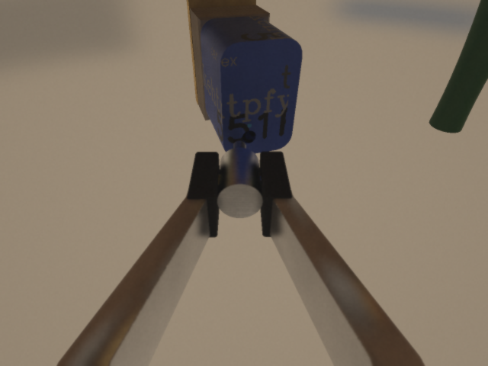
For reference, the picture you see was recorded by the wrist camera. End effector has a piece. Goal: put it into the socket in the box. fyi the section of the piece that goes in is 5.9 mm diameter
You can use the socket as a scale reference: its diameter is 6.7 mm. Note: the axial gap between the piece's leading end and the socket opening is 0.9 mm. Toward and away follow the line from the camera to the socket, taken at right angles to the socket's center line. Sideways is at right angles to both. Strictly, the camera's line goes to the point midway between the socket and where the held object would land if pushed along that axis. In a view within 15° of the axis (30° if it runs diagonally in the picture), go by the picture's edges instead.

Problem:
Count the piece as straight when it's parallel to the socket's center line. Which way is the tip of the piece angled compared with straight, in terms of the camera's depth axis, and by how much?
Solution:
Away from the camera, 9°

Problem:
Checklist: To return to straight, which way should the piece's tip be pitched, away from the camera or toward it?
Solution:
The tip should be pitched 9° toward the camera.

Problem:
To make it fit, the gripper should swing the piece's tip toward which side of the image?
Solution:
Left

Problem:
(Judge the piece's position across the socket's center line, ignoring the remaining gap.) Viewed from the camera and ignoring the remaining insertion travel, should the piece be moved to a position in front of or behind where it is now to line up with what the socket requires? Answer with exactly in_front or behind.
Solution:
in_front

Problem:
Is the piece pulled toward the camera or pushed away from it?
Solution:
pushed
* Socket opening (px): [249, 137]
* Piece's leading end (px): [239, 145]
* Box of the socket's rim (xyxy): [242, 130, 255, 143]
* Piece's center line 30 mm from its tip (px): [239, 186]
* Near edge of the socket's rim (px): [246, 131]
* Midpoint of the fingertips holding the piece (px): [239, 171]
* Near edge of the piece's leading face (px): [236, 140]
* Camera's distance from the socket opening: 14.3 cm
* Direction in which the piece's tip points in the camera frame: [-0.02, -0.62, 0.79]
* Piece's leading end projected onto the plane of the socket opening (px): [238, 144]
